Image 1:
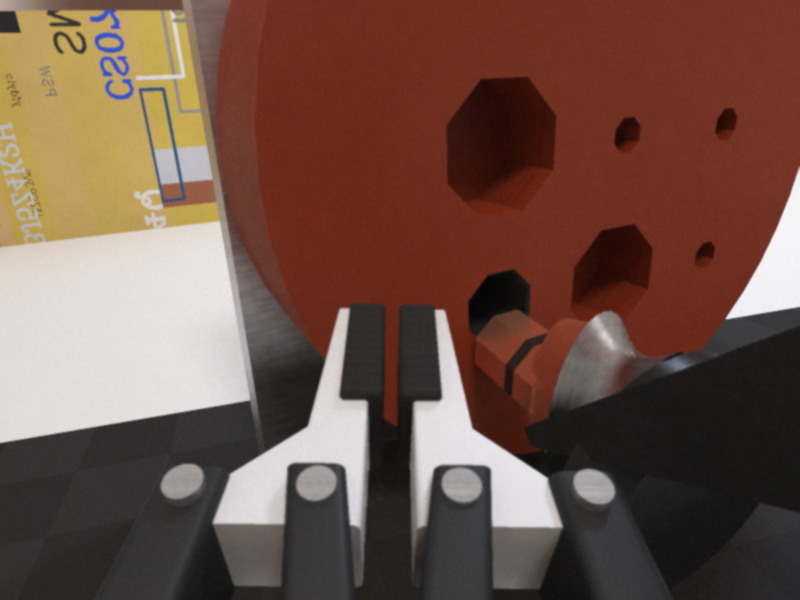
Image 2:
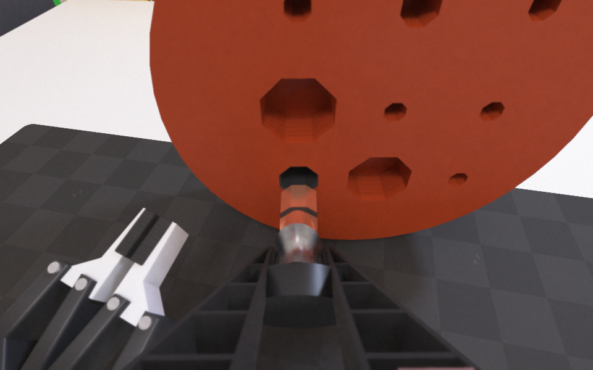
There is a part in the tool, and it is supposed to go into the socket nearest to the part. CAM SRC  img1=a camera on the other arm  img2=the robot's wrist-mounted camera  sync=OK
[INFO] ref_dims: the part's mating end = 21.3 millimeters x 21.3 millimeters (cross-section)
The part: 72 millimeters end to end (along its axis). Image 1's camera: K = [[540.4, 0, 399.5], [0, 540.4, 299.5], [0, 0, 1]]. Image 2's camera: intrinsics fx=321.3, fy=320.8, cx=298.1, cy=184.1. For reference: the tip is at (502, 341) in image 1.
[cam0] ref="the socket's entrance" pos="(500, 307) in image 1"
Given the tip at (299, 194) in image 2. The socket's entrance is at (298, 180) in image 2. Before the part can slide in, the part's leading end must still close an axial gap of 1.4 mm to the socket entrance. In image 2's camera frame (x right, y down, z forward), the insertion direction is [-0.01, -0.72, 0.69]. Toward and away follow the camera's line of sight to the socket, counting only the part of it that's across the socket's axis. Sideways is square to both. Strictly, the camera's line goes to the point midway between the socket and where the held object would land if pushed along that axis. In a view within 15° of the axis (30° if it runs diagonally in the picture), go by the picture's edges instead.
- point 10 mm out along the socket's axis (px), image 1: (520, 318)
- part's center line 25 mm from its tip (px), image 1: (555, 383)
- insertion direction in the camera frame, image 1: [-0.45, -0.30, 0.84]
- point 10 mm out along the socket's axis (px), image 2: (298, 193)
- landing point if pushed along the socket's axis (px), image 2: (298, 193)
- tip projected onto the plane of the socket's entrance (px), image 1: (499, 339)
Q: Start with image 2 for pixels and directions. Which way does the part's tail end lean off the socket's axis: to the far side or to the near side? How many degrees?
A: 7° to the far side
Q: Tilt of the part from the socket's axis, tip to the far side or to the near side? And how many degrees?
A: 7° to the near side
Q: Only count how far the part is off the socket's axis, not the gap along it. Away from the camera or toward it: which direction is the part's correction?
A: Toward the camera.
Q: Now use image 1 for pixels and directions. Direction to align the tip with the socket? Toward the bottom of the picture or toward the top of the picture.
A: up
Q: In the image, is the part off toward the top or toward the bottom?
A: Bottom
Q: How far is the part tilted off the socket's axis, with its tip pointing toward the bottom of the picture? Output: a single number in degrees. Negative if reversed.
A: -6
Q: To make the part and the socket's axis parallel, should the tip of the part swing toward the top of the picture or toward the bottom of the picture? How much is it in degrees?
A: 6° down
